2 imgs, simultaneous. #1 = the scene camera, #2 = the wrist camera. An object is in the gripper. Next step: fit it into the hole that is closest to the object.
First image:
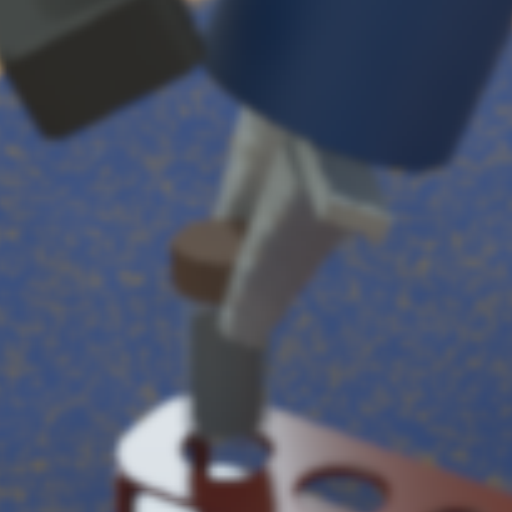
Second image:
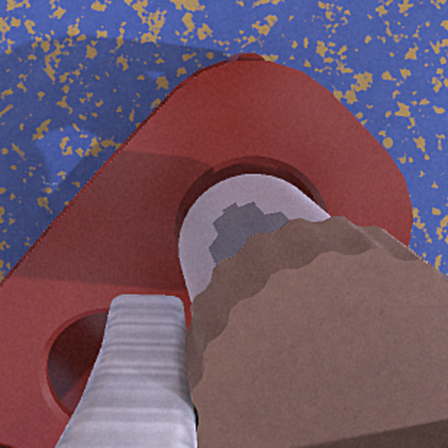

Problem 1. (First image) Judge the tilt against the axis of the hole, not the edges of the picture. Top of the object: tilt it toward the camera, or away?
Toward
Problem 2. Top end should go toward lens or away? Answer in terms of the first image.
toward
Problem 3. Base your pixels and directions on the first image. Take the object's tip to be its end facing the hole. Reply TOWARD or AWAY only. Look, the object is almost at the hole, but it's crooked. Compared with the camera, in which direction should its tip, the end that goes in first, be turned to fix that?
AWAY
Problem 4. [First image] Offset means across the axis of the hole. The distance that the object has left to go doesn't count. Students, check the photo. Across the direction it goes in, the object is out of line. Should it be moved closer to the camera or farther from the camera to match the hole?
Farther
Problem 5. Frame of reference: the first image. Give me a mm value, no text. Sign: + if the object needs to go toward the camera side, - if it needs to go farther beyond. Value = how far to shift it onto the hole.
-1
